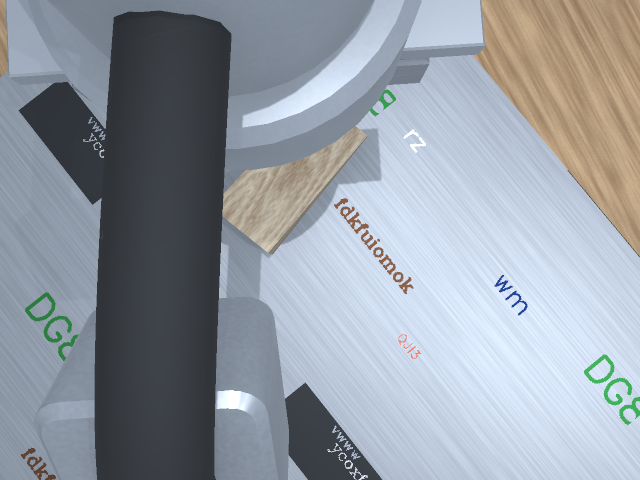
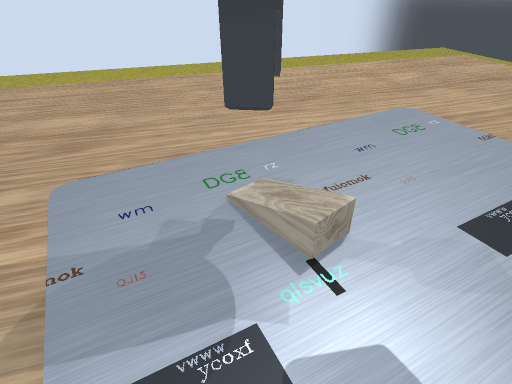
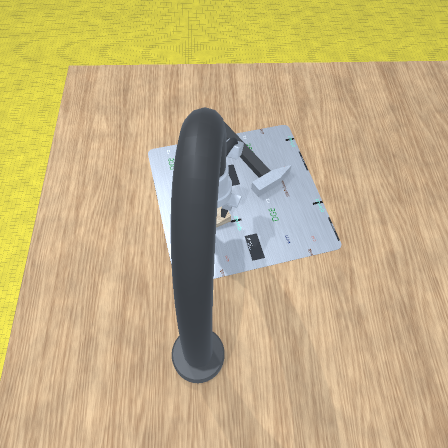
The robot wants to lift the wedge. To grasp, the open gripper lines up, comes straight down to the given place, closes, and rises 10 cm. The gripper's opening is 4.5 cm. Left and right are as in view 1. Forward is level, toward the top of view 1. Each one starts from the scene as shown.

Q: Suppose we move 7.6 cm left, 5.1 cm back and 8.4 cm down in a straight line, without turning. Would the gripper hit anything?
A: Yes.

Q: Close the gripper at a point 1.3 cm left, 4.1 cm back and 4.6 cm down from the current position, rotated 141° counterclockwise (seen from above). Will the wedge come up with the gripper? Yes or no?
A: No

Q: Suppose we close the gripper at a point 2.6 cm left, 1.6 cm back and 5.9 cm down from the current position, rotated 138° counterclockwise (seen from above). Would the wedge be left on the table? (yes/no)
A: yes

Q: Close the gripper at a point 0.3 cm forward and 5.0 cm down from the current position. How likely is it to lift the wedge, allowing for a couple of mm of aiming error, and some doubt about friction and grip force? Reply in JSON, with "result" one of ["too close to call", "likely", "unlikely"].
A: {"result": "unlikely"}

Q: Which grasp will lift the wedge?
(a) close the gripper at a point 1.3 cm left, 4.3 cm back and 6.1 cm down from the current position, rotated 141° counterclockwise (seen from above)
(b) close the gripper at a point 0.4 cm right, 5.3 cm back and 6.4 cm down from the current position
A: (a)

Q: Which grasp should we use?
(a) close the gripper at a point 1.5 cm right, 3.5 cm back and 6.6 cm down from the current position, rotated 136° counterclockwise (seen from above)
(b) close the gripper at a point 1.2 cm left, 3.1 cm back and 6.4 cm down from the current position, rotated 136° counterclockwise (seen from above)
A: (b)

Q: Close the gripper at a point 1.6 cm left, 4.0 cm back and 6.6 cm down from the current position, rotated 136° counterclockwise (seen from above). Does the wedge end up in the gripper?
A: Yes

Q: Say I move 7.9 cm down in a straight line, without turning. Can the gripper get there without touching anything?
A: No.

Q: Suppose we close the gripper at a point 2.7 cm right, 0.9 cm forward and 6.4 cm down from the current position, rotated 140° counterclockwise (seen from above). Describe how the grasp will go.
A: A finger catches its edge, and pushes it aside.

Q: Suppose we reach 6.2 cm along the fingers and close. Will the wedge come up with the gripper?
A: No.
